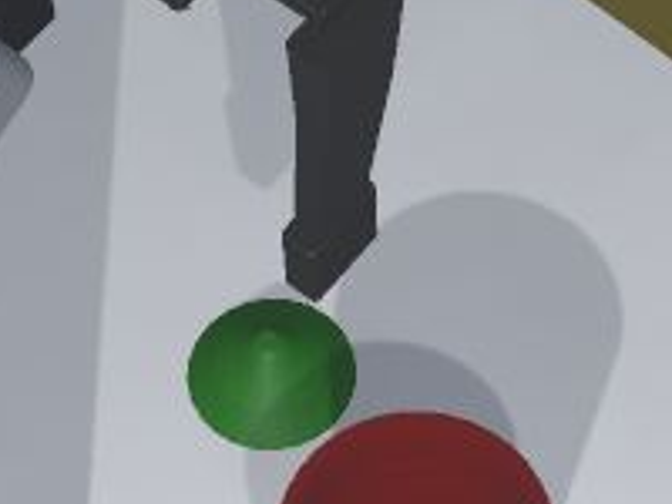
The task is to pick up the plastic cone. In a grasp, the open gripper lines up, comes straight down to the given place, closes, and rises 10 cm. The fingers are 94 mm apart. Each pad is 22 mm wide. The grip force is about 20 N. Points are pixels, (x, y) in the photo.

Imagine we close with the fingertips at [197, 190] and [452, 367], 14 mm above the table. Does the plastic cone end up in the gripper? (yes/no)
no
